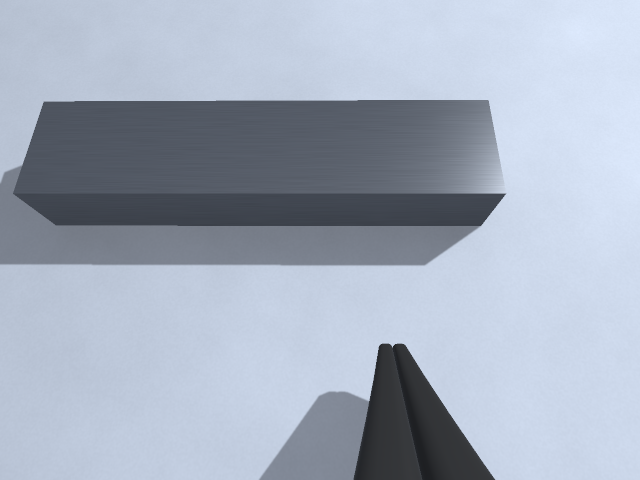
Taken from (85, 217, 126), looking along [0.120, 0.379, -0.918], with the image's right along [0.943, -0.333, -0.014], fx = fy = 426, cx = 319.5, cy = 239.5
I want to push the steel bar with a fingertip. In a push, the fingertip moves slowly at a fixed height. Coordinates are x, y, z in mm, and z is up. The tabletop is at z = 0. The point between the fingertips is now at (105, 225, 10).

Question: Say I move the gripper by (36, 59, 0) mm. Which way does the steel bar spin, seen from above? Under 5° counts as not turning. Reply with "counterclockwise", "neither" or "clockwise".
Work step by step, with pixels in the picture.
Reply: The push goes from (390, 367) to (421, 149).
In the picture, it goes mostly up.
The center of mass is at (265, 164).
The push's line passes right of the center of mass.
Pushing up, right of the center of mass, turns it counterclockwise.
Answer: counterclockwise

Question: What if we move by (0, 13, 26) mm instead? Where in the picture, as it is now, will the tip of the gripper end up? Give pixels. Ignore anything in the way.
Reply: (382, 292)
